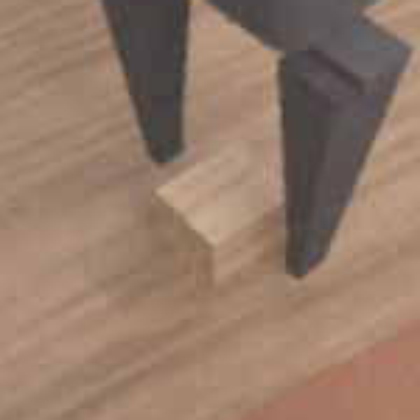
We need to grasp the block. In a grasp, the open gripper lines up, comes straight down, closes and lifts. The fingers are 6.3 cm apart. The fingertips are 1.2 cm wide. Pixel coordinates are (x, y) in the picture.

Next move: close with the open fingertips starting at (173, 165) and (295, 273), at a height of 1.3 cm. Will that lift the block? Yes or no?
Yes
